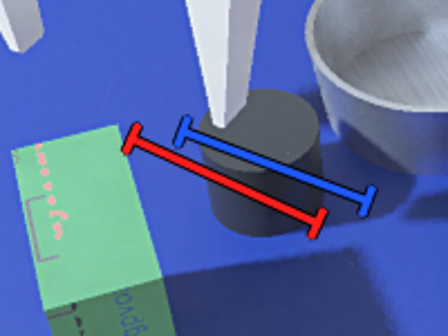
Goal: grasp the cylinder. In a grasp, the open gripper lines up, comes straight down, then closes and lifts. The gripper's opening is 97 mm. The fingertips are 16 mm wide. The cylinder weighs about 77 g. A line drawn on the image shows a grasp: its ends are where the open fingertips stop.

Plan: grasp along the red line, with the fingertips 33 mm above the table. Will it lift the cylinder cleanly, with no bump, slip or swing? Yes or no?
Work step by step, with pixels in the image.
Open fingertips: [131, 138] and [317, 223]
Way in: clear.
The fingers overlap it by 8 mm from their tips.
They only catch its edge, so the first finger pushes it aside.
Answer: No
